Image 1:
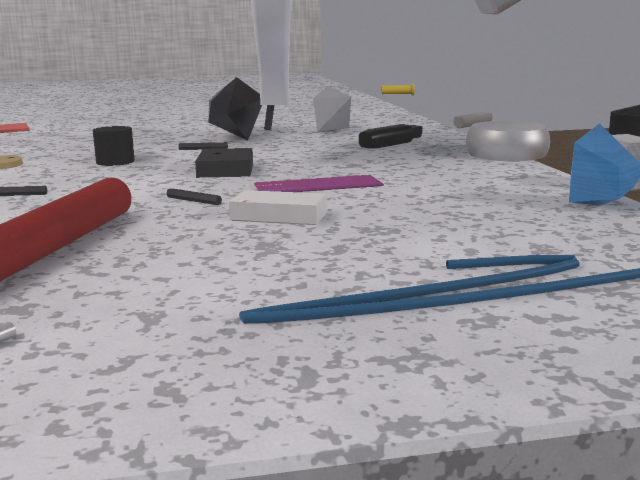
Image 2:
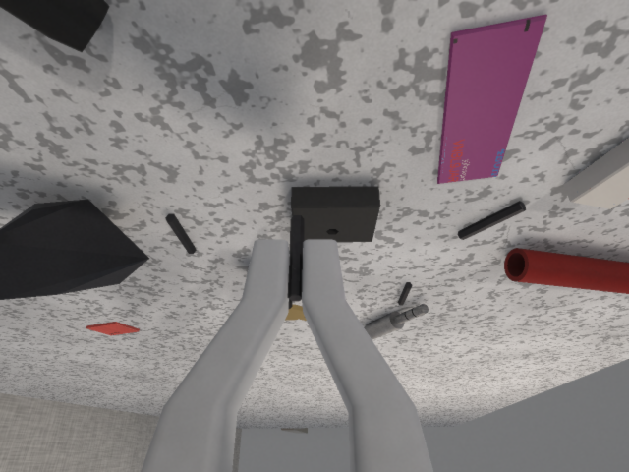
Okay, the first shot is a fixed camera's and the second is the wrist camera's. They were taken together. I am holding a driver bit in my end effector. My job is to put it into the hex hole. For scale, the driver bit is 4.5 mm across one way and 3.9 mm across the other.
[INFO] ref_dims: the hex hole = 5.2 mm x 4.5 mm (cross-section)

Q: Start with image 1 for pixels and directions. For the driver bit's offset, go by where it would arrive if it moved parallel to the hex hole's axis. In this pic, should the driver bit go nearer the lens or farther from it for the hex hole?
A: Nearer

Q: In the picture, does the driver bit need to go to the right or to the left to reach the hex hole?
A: It needs to go to the left.

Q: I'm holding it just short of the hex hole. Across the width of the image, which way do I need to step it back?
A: To the left.

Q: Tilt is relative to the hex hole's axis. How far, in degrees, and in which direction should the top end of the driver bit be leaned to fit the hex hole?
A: 9.4° to the left

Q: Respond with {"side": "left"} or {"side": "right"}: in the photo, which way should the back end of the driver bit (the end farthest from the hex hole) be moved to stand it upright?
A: {"side": "left"}

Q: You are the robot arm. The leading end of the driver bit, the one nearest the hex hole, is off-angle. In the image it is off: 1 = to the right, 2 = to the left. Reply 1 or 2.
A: 2
